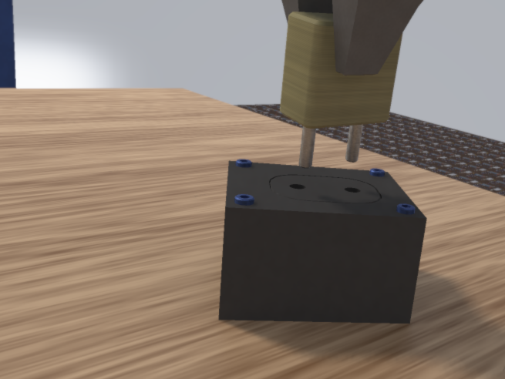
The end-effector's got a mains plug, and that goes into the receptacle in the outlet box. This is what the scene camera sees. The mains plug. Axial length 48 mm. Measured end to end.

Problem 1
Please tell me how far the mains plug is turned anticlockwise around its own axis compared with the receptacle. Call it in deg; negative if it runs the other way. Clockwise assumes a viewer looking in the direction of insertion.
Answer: +28
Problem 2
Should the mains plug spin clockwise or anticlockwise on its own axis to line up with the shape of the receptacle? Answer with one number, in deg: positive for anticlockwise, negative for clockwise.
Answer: -28
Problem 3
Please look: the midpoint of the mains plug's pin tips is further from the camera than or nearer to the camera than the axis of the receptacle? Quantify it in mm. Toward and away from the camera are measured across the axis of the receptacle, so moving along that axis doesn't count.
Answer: 1.4 mm nearer
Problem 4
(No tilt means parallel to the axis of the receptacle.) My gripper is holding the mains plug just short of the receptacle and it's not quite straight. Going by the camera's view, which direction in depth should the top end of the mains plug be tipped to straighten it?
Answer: Away from the camera
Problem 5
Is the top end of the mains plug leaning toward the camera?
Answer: Yes
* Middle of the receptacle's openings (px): [325, 188]
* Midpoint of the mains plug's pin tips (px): [328, 163]
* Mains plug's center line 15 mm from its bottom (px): [334, 120]
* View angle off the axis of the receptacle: 74°
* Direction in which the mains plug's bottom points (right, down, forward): [-0.13, 0.91, 0.38]
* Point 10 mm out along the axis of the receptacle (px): [328, 160]
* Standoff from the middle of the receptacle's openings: 9.2 mm
